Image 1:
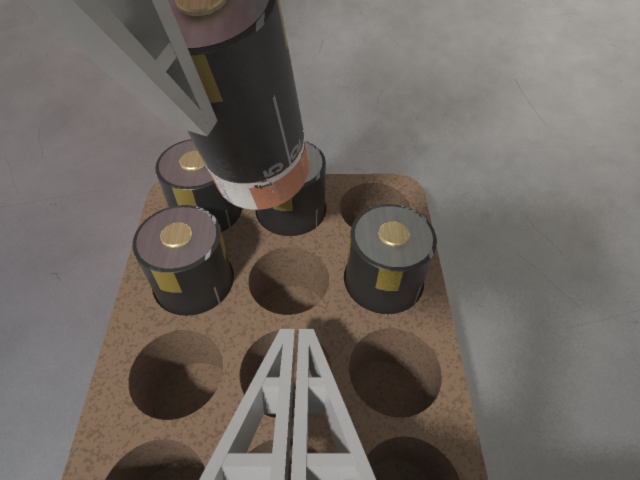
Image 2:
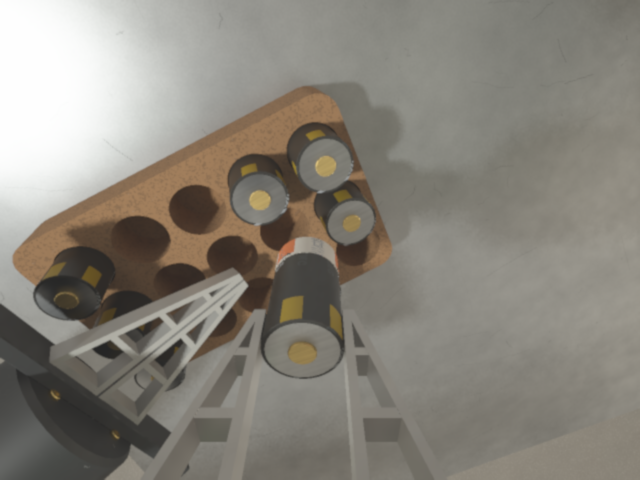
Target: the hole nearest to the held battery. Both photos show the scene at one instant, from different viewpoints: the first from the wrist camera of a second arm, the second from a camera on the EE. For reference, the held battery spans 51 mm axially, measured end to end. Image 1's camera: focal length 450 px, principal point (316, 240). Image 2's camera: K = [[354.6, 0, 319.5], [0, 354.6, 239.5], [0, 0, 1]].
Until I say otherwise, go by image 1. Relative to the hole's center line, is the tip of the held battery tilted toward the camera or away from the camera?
Away

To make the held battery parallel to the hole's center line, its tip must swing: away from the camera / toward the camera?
Toward

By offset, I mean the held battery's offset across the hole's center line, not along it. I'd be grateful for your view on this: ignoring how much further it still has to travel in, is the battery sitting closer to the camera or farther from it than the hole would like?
farther

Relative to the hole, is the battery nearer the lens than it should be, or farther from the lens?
Farther

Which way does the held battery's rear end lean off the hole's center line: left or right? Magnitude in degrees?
Left, 7°

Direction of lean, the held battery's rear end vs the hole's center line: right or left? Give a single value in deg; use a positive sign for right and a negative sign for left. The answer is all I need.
-7
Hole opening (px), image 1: (288, 279)
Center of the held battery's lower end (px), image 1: (262, 168)
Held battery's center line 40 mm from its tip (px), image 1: (219, 47)
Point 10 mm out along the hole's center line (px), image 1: (287, 262)
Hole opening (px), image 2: (285, 230)
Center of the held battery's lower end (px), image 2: (307, 262)
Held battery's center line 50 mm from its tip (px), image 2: (302, 351)
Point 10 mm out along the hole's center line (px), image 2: (287, 239)
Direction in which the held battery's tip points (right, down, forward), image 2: [0.00, -0.49, 0.87]
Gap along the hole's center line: 45 mm
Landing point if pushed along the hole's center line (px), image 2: (291, 217)
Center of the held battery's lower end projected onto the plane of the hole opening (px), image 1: (273, 263)

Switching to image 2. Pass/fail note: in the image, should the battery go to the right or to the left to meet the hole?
To the left
